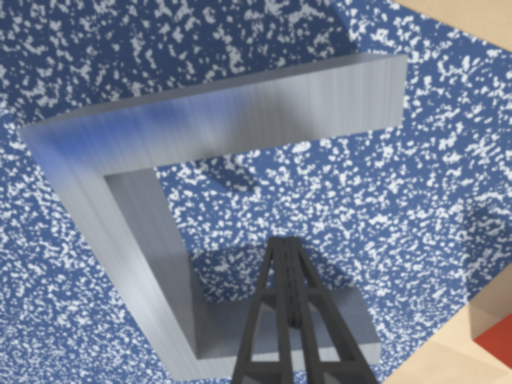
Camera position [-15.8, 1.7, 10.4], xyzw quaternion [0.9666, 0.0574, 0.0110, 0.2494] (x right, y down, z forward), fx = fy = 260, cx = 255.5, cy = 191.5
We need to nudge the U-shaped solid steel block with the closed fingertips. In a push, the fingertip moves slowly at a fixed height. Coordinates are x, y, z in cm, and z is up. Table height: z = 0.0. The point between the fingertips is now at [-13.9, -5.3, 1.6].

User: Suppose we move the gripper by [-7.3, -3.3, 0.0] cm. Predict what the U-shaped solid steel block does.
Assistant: It slides along with almost no turn.
